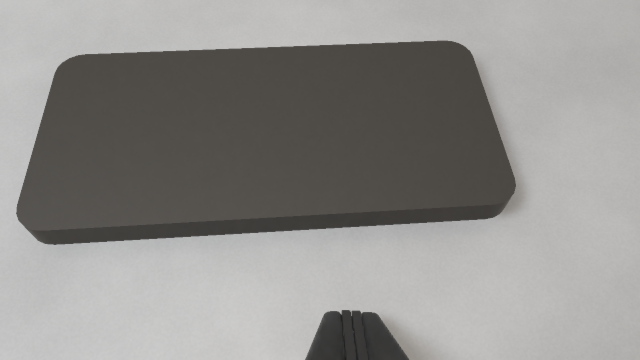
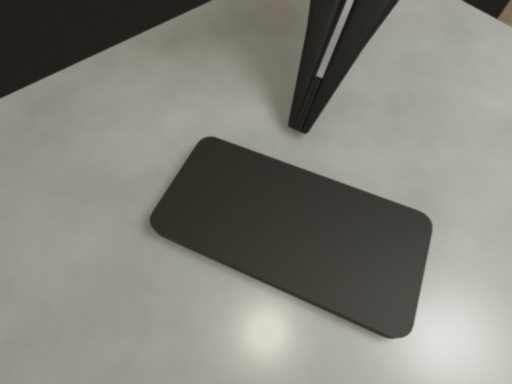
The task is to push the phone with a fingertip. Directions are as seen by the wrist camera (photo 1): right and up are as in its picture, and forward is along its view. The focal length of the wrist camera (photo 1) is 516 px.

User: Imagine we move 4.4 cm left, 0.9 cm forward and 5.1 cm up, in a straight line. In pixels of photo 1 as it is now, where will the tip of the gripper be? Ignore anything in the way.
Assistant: (193, 128)

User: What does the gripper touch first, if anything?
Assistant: Nothing

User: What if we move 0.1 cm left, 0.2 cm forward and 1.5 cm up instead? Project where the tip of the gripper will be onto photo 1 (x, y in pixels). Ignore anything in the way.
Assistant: (345, 260)
